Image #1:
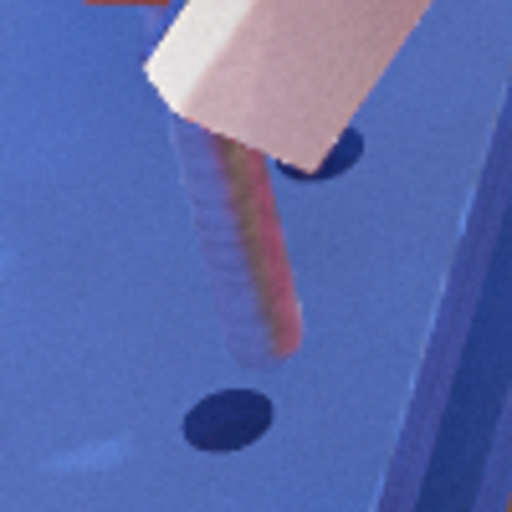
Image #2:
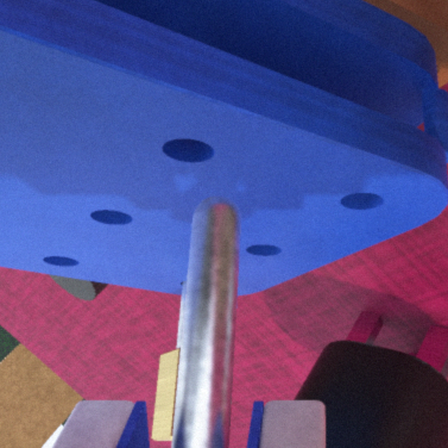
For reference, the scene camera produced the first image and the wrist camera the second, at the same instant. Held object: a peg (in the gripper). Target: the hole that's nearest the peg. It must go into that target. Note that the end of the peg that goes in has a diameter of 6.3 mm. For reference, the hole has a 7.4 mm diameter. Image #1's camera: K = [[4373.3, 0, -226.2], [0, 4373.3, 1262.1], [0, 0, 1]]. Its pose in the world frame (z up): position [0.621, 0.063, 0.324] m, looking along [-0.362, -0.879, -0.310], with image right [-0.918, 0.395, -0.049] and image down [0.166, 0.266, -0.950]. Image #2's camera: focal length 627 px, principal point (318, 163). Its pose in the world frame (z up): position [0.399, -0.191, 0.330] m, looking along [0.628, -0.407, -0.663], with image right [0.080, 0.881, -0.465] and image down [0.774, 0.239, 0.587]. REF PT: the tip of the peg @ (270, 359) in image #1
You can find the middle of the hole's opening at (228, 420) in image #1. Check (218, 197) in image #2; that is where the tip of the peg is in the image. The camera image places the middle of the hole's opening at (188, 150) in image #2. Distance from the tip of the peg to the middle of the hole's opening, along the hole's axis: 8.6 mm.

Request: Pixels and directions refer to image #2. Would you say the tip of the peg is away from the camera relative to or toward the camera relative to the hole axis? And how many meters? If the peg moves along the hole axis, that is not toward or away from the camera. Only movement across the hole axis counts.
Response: 0.004 m toward
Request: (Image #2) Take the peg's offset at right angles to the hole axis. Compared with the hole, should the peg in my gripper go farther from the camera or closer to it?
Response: It should go farther from the camera.
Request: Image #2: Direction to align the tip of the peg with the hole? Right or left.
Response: left
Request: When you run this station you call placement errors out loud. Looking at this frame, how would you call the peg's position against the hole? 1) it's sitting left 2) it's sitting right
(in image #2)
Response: 2
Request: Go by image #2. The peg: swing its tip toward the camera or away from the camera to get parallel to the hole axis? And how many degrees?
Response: 0°
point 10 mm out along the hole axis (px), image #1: (203, 323)
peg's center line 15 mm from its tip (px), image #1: (233, 206)
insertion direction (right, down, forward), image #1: [0.27, 0.60, 0.75]
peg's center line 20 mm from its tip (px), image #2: (207, 353)
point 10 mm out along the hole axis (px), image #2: (181, 216)
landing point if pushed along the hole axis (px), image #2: (223, 140)
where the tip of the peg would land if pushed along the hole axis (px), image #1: (290, 443)
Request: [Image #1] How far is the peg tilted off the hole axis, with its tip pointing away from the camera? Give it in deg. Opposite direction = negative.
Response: 0
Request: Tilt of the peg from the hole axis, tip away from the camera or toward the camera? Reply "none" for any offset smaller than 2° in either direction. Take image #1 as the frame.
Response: none
